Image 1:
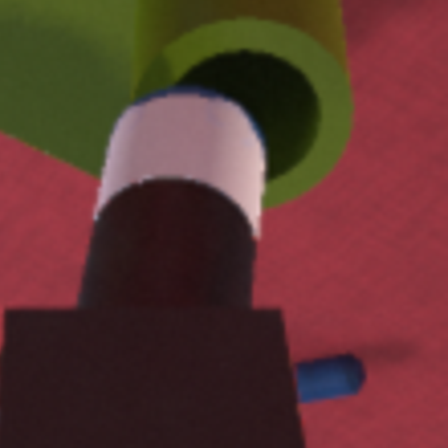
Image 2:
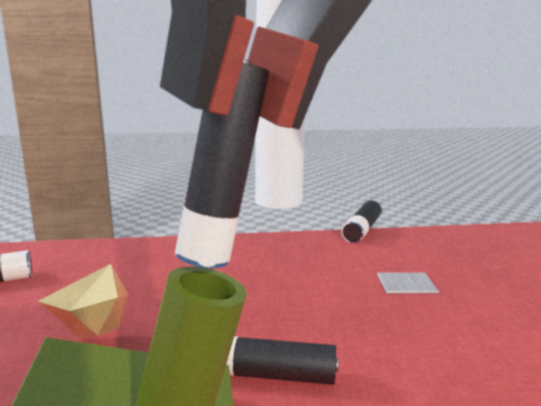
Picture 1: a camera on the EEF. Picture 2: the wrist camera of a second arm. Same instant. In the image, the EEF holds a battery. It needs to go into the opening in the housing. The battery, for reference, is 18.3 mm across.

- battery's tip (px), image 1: (187, 153)
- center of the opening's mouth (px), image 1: (241, 121)
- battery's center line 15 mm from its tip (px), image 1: (175, 233)
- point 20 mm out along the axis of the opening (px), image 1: (245, 224)
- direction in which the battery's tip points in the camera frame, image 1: [0.12, -0.76, 0.64]
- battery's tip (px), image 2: (202, 258)
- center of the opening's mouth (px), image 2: (207, 284)
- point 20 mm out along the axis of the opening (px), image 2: (222, 229)
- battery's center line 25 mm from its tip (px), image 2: (216, 187)
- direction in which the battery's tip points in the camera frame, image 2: [-0.22, 0.96, 0.19]
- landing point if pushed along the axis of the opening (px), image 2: (197, 275)
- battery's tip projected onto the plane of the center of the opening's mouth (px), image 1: (187, 122)

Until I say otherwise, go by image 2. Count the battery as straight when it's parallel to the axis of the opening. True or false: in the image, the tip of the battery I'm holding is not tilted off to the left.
True

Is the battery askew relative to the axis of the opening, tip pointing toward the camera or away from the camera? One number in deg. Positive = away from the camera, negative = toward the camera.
-4

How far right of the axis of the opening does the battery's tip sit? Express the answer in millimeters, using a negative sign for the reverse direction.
-4.1

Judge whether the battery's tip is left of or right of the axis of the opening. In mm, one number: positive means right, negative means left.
-4.1

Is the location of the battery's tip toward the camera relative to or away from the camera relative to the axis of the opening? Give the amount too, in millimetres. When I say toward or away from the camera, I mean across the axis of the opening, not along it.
5.0 mm away

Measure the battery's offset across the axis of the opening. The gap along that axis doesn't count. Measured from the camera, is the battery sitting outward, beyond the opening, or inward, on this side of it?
Outward
